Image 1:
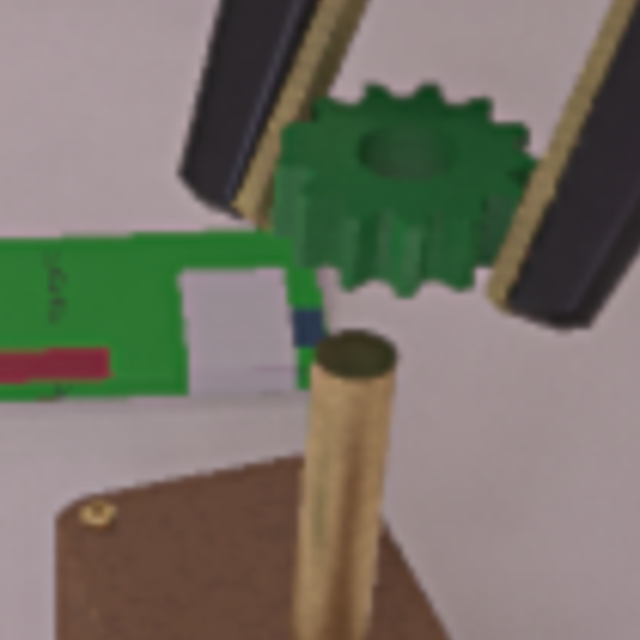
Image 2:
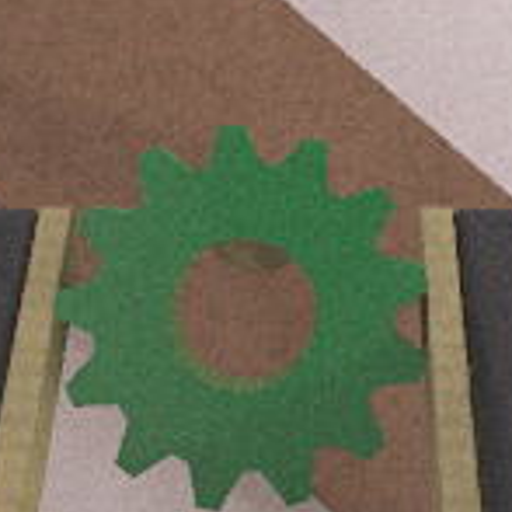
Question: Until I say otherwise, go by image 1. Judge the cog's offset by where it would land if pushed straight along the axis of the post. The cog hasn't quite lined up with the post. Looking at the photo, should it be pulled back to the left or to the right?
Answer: It should be pulled back to the left.
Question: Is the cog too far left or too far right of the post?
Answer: right
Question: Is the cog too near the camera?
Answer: No
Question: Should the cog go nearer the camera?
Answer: Yes
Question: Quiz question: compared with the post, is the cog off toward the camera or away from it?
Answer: Away from it
